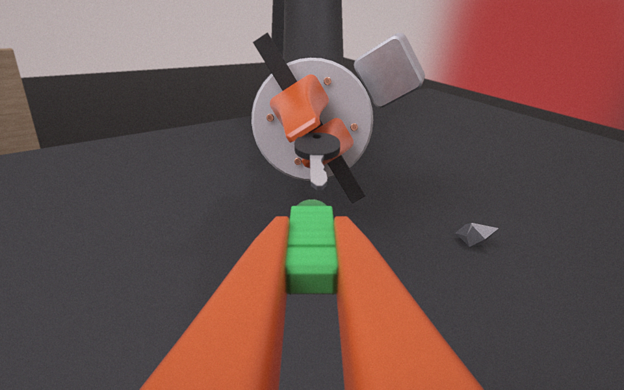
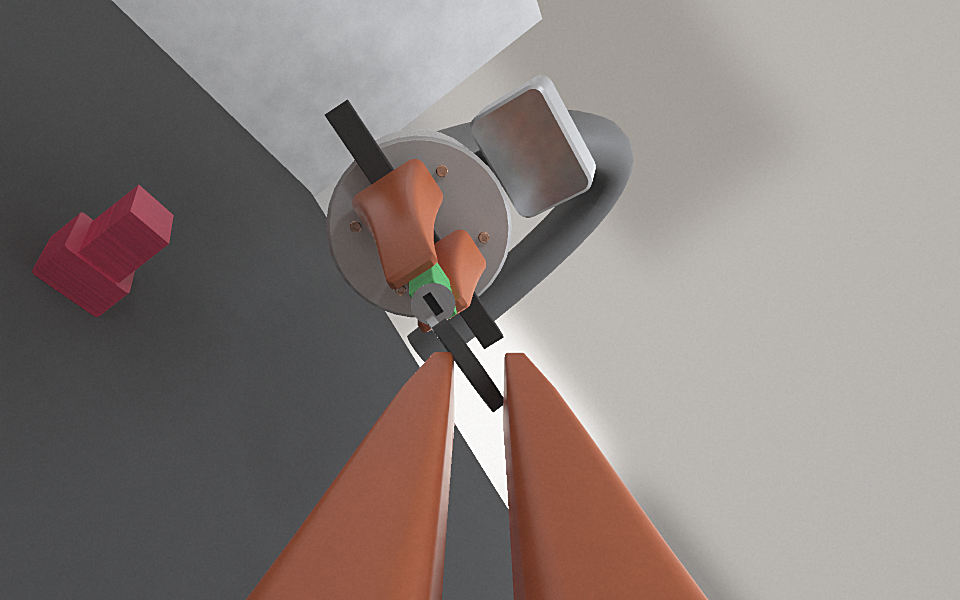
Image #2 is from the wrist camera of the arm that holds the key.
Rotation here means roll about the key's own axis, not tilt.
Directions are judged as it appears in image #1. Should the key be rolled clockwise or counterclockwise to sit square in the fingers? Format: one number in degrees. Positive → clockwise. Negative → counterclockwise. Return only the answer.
-33
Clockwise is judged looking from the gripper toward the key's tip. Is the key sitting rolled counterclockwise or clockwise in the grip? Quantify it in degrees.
counterclockwise, 33°
